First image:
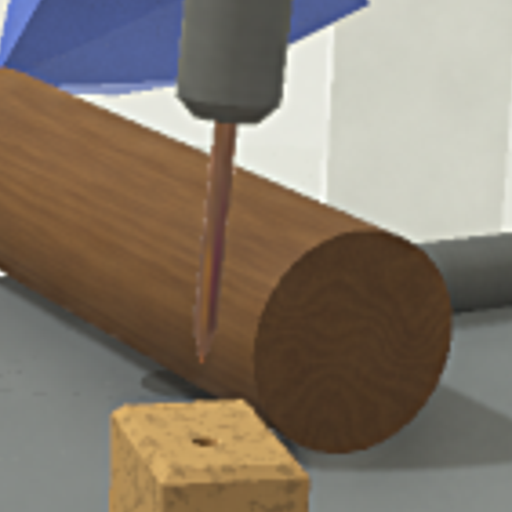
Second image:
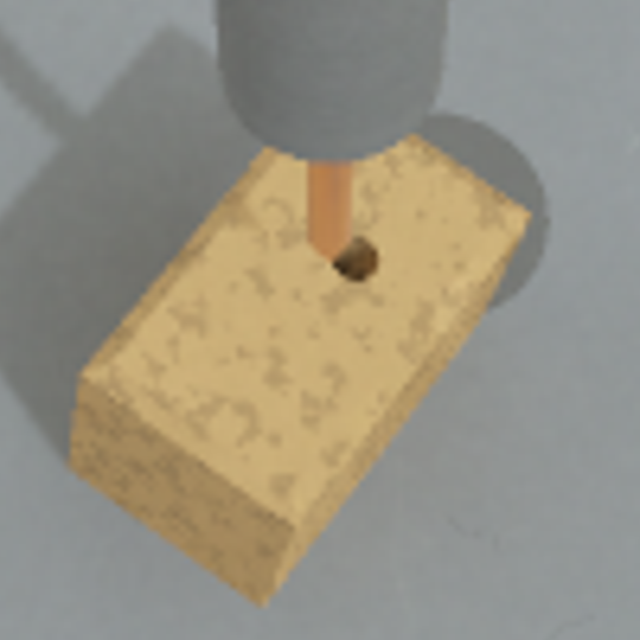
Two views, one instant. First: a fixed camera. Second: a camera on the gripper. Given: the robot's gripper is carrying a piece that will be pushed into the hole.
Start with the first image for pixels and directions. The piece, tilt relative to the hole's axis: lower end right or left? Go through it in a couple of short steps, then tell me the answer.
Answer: Lower end at (201, 362)
30 mm back along its center line: (231, 72)
If it were straight, that would be at (210, 75)
The difference has a component of 20.6 px right
At about 9.8 px/mm, that's 20.6 / 9.8 = 2.1 mm
Its rear end leans asin(2.1 / 30) = 4° that way, so its lower end points left
Answer: Left

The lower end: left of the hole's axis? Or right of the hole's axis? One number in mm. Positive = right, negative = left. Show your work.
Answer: Lower end at (201, 362), hole at (205, 442)
Gap along the axis ≈ 7.6 mm
Pushed straight in, it lands at (199, 430)
Its miss has a component of 6.4 px left
Scale that way ≈ 9.4 px/mm
Offset = 6.4 / 9.4 = 0.7 mm
Answer: -0.7

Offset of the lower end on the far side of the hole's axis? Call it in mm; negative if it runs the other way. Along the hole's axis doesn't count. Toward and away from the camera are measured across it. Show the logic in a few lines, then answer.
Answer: The first image: lower end at (201, 362), hole at (205, 442)
The second image: lower end at (329, 259), hole at (355, 258)
Let g be the gap along the axis, d the offset away from the first image's camera, and s the offset to the right in the first image
s ≈ -0.7 mm
In the first image it looks 8.4 mm out along the axis: 0.95 g + 0.3 d = 8.4
In the second image it looks -0.5 mm out along the axis: 0.39 g - 0.79 d + 0.47 s = -0.5
Solving: g = 7.6 mm, d = 4.0 mm
Answer: +4.0

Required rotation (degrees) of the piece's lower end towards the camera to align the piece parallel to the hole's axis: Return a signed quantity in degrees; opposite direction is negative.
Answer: -5
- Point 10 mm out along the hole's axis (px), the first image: (208, 350)
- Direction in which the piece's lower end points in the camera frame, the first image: [-0.09, 0.94, 0.33]
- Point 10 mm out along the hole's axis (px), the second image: (377, 195)
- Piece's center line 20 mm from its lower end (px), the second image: (330, 120)
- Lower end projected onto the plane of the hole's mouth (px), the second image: (313, 304)

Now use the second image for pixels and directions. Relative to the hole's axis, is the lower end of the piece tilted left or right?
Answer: Right

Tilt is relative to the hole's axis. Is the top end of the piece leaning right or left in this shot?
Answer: Left.

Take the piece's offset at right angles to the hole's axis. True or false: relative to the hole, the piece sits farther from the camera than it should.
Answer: False
